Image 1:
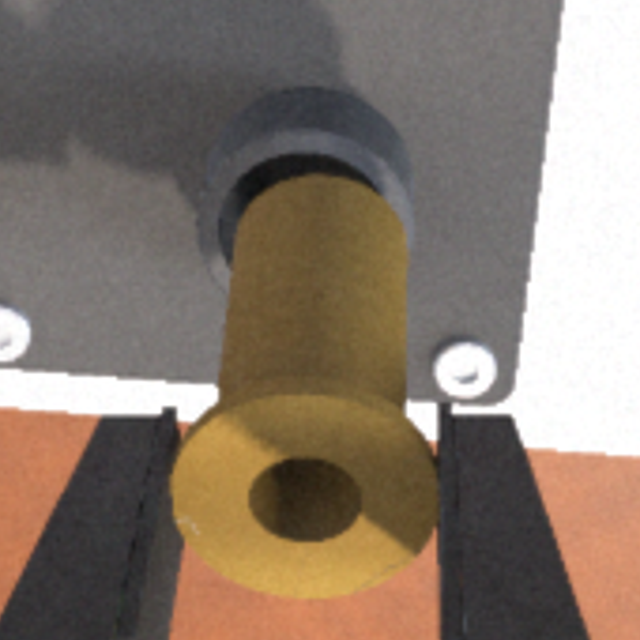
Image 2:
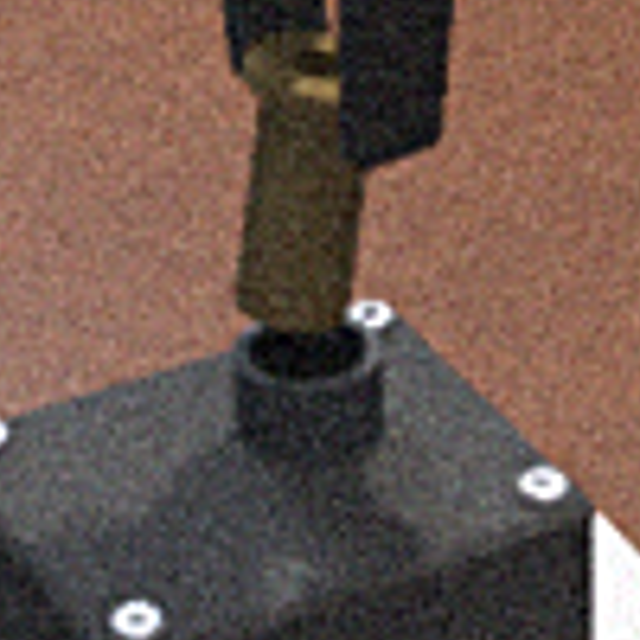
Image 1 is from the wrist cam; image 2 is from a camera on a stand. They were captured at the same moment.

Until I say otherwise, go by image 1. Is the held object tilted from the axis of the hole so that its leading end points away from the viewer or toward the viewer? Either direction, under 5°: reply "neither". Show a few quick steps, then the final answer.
If it were straight, the held object would be seen about 25° from end-on
It's seen about 35° from end-on
Its rear end leans 35 - 25 = 10° away from the viewer, so its leading end points toward the viewer
Answer: Toward
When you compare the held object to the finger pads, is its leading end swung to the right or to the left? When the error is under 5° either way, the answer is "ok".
ok
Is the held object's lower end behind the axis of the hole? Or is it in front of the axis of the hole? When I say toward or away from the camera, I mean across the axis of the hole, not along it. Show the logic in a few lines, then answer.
Image 1: leading end at (321, 248), hole at (304, 232)
Image 2: leading end at (291, 303), hole at (307, 347)
Let g be the gap along the axis, d the offset away from image 1's camera, and s the offset to the right in image 1
s ≈ 1.6 mm
In image 1 it looks 1.2 mm out along the axis: 0.41 g + 0.91 d - 0.01 s = 1.2
In image 2 it looks 5.6 mm out along the axis: 0.85 g + 0.23 d + 0.48 s = 5.6
Solving: g = 6.1 mm, d = -1.4 mm
Answer: In front
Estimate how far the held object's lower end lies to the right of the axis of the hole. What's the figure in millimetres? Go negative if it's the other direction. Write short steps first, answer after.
Leading end at (321, 248), hole at (304, 232)
Gap along the axis ≈ 6.1 mm
Pushed straight in, it lands at (323, 219)
Its miss has a component of 17.4 px to the right
Scale that way ≈ 11.22 px/mm
Offset = 17.4 / 11.22 = 1.6 mm
Answer: 1.6
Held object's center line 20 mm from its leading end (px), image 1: (311, 391)
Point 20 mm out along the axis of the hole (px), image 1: (294, 334)
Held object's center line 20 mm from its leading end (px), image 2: (310, 160)
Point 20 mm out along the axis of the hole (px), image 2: (303, 210)
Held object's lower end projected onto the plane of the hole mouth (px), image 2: (292, 344)
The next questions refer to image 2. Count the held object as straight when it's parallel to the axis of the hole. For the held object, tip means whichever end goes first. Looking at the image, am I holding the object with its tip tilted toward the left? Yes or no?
Yes
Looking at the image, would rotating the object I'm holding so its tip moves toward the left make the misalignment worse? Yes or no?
Yes
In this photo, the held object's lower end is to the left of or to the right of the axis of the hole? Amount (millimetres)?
2.0 mm left
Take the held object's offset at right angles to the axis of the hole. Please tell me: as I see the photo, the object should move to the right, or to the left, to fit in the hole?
To the right
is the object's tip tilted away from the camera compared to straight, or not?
no
